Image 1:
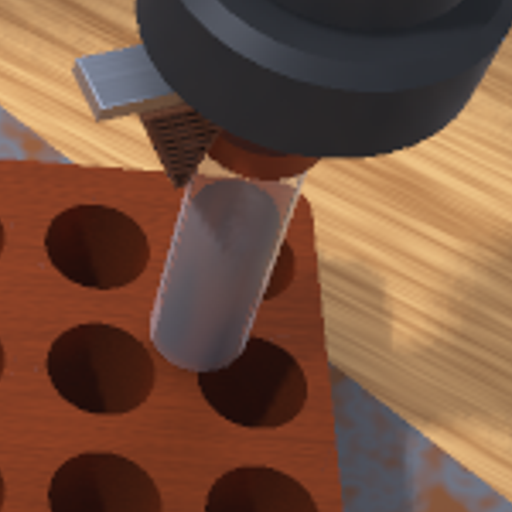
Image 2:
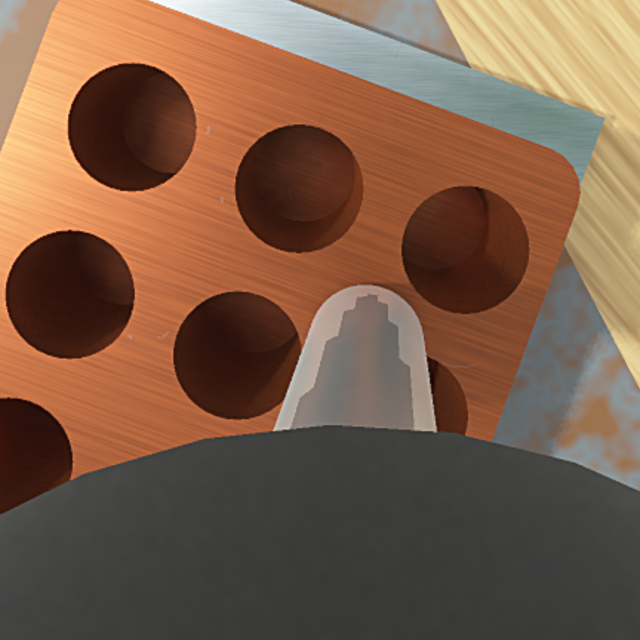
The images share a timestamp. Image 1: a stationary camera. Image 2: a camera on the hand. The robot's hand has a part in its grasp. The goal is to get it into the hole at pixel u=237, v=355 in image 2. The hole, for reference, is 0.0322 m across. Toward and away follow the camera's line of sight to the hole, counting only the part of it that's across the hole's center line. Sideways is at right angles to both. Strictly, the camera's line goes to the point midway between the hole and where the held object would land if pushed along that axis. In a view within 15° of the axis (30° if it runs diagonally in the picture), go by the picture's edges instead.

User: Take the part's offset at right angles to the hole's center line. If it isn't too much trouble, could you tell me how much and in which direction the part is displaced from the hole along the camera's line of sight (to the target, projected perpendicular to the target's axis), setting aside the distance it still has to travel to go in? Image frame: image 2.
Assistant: 7 mm toward the camera

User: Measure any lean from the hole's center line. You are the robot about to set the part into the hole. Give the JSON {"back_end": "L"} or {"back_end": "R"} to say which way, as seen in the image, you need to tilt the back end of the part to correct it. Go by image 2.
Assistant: {"back_end": "R"}

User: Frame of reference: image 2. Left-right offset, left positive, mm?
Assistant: -32 mm

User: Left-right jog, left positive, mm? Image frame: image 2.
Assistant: 32 mm

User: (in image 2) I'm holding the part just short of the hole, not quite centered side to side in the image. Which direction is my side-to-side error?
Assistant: Rightward.
